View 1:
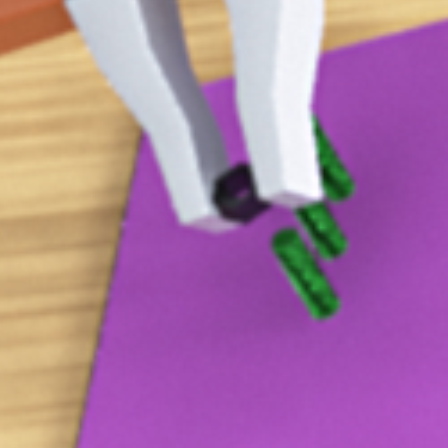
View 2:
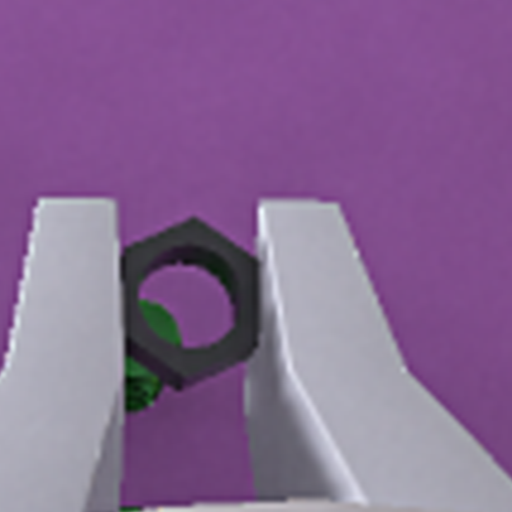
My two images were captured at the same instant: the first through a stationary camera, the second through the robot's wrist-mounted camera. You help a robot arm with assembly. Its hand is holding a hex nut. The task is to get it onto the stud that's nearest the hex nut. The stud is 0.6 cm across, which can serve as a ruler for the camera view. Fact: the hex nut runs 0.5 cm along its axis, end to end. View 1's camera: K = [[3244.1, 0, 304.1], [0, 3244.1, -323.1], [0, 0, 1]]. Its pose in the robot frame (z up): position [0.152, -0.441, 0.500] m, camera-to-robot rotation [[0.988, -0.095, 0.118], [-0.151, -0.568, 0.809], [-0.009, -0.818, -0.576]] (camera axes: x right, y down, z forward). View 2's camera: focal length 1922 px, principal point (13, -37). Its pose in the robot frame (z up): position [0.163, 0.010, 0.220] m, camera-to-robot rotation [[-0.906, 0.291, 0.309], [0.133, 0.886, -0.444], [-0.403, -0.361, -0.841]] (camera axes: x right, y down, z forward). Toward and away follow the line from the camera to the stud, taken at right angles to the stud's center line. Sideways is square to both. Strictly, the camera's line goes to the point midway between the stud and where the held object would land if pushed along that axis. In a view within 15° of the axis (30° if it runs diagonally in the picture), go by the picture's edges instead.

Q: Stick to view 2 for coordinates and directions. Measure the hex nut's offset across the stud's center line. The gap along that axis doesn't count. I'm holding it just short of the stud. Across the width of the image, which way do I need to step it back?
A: To the left.
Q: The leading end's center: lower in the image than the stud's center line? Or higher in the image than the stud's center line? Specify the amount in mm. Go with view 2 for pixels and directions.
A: 0 mm
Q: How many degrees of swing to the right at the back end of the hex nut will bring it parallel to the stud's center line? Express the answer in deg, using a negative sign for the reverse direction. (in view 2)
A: -1
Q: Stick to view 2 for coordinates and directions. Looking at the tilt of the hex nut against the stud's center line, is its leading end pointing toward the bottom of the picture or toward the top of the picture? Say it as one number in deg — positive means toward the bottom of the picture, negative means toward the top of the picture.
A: +3
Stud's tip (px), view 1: (283, 238)
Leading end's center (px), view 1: (249, 203)
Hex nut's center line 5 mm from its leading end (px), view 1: (237, 184)
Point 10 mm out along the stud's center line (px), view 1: (260, 199)
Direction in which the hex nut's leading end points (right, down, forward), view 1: [0.43, 0.73, 0.53]
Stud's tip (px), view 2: (142, 338)
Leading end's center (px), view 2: (182, 313)
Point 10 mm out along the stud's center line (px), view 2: (151, 313)
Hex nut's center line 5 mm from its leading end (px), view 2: (190, 295)
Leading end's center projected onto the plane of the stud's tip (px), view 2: (172, 338)
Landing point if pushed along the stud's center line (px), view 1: (272, 241)
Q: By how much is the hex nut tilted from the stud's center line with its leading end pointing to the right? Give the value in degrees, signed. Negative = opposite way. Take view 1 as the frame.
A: +2
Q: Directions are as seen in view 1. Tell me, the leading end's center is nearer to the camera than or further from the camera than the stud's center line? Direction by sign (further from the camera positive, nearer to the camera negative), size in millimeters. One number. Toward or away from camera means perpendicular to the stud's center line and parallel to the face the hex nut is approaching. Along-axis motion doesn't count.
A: +1
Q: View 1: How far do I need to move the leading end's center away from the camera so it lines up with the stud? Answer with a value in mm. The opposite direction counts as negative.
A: -1
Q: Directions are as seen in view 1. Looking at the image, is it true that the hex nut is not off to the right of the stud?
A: Yes
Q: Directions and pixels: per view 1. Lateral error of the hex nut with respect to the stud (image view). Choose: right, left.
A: Left
